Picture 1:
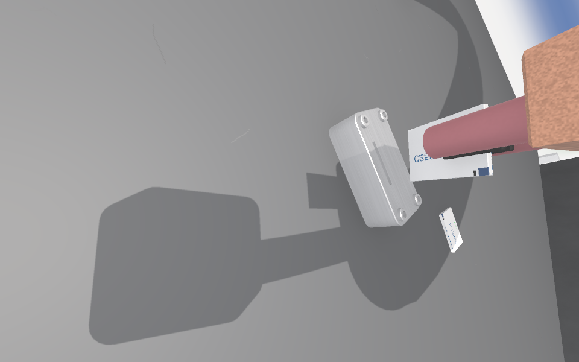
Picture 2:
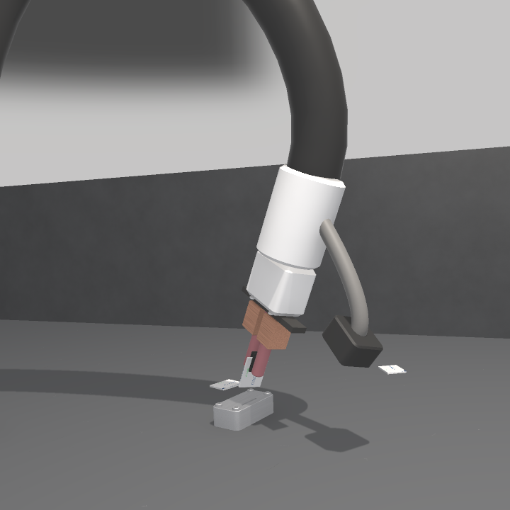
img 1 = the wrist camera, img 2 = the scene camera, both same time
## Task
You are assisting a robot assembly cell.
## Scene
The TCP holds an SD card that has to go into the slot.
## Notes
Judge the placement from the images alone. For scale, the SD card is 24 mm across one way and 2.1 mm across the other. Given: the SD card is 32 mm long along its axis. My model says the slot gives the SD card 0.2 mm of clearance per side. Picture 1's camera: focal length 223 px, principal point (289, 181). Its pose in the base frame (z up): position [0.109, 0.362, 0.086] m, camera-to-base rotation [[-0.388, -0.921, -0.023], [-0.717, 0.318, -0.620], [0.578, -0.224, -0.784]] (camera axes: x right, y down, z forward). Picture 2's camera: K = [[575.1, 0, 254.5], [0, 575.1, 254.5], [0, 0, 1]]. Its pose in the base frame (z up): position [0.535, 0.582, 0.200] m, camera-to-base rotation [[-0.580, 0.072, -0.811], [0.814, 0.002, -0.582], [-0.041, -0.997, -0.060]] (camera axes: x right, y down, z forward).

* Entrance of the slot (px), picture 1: (382, 163)
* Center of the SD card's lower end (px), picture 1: (410, 155)
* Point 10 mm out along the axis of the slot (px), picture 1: (400, 157)
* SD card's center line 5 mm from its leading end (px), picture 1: (419, 154)
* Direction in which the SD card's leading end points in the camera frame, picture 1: [-0.29, 0.07, 0.95]
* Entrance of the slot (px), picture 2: (248, 401)
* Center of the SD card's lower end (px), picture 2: (249, 386)
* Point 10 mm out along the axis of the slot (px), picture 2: (248, 391)
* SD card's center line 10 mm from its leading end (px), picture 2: (252, 377)
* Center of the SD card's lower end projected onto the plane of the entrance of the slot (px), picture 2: (249, 401)
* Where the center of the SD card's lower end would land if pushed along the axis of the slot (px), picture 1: (382, 164)
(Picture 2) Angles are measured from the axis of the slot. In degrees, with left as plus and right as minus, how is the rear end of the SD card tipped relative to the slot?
-18°
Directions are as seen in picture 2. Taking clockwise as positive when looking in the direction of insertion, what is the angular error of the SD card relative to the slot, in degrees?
22°
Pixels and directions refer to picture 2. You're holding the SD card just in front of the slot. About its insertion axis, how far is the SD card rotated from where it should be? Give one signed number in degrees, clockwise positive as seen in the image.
+22°
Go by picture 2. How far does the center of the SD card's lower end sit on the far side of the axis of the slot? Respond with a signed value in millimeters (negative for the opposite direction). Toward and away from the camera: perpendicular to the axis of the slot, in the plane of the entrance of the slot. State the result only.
0
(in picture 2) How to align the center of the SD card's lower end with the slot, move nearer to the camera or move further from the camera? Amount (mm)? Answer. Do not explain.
0 mm
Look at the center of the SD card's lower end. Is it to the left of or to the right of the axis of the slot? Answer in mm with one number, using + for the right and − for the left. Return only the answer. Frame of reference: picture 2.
1
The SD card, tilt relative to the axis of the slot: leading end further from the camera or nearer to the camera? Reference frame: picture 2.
Further
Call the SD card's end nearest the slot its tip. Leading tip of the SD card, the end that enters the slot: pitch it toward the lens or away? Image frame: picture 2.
Toward the lens
